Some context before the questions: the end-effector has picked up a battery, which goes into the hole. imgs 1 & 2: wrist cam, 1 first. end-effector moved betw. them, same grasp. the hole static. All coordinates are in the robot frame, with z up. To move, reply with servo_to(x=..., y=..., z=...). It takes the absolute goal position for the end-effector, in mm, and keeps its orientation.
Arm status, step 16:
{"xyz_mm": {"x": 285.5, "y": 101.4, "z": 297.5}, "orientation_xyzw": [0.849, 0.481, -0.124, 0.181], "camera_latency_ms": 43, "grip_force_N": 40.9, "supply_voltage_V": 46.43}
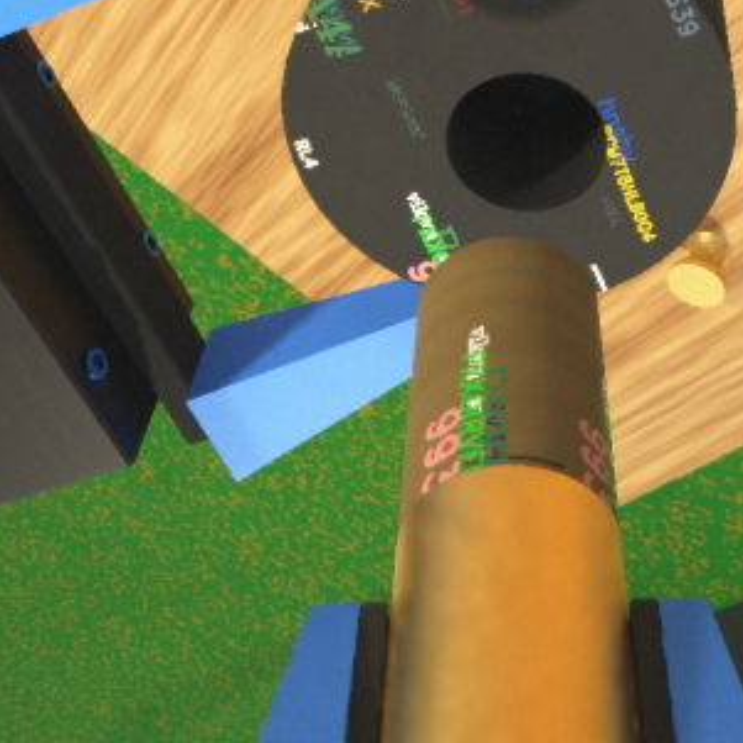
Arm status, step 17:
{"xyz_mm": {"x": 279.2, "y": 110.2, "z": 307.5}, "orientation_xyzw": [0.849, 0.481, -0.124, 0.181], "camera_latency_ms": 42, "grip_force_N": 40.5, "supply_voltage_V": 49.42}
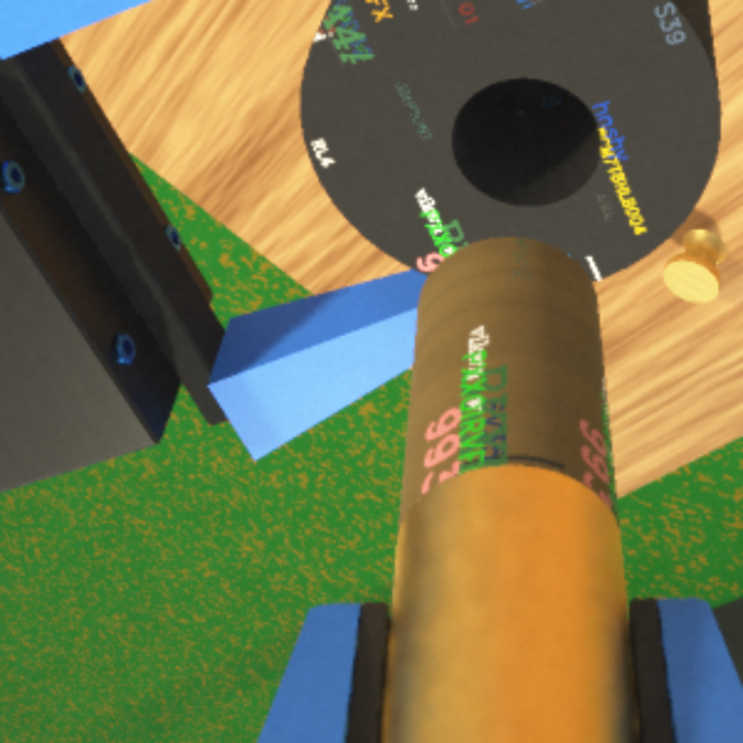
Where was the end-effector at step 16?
{"x": 285.5, "y": 101.4, "z": 297.5}
